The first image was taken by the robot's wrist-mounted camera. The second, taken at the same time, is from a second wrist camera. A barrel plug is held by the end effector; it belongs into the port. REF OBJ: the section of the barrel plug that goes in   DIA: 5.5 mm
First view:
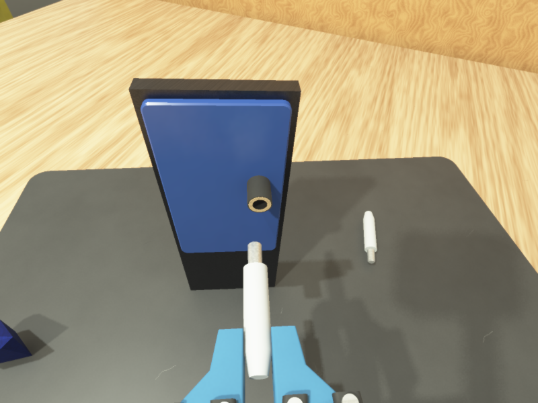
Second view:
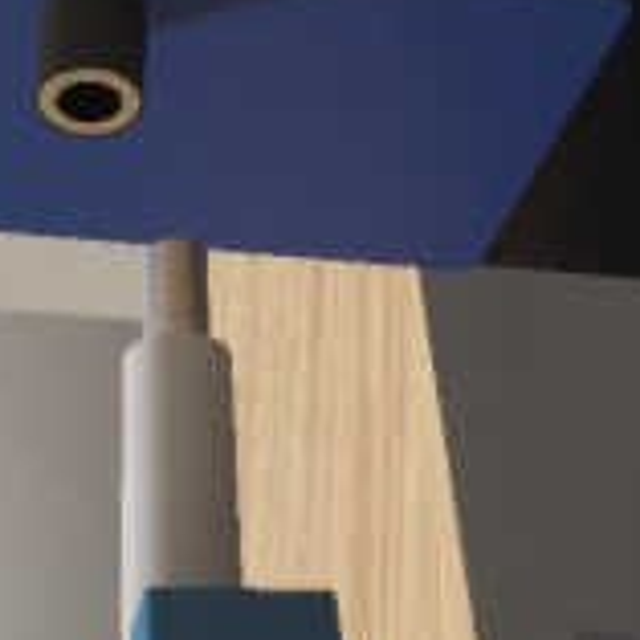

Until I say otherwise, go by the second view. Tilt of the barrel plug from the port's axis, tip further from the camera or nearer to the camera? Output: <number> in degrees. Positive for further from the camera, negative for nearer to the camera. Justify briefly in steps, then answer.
If it were straight, the barrel plug would be seen about 56° from end-on
It's seen about 57° from end-on
Its rear end leans 57 - 56 = 1° further from the camera, so its tip points nearer to the camera
Answer: -1
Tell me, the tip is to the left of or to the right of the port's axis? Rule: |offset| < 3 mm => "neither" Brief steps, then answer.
Tip at (176, 247), port at (89, 102)
Gap along the axis ≈ 13.5 mm
Pushed straight in, it lands at (175, 128)
Its miss has a component of 86.4 px to the right
Scale that way ≈ 10.71 px/mm
Offset = 86.4 / 10.71 = 8.1 mm
Answer: right
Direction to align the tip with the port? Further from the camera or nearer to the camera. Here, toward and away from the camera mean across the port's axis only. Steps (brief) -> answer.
The second view: tip at (176, 247), port at (89, 102)
The first view: tip at (254, 243), port at (259, 204)
Let g be the gap along the axis, d the offset away from the second view's camera, and s the offset to the right in the second view
s ≈ 8.1 mm
In the second view it looks 12.6 mm out along the axis: 0.77 g + 0.63 d - 0.02 s = 12.6
In the first view it looks -3.1 mm across the axis (right is positive): -1.0 d + 0.08 s = -3.1
Solving: g = 13.5 mm, d = 3.7 mm
Answer: nearer
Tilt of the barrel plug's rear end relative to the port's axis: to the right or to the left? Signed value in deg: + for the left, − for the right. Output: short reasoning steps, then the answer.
Tip at (176, 247)
20 mm back along its center line: (180, 460)
If it were straight, that would be at (177, 459)
The difference has a component of 2.4 px to the right
At about 12.57 px/mm, that's 2.4 / 12.57 = 0.2 mm
Its rear end leans asin(0.2 / 20) = 1° that way, so its tip points to the left
Answer: -1
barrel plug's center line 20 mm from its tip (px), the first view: (256, 290)
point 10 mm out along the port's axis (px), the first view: (261, 224)
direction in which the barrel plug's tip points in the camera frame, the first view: [-0.06, -0.76, 0.65]
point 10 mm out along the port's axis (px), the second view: (85, 190)
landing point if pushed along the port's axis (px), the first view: (253, 217)
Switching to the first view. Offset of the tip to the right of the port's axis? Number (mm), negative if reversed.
-3.0
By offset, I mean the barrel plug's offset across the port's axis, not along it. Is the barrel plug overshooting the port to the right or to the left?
left
